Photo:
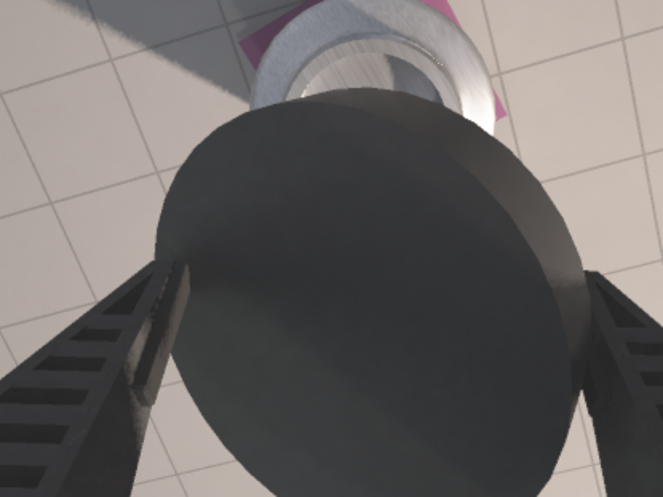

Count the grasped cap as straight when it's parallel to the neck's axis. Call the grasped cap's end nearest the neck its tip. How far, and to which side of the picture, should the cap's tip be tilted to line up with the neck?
27° to the left
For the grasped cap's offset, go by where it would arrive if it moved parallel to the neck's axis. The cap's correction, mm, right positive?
-1.9 mm
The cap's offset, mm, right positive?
1.9 mm
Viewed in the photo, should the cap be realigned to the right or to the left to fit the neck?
Left
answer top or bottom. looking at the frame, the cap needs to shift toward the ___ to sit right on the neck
top
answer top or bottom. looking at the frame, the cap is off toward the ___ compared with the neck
bottom
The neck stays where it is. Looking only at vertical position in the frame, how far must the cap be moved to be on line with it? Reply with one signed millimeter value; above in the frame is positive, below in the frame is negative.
+3.2 mm
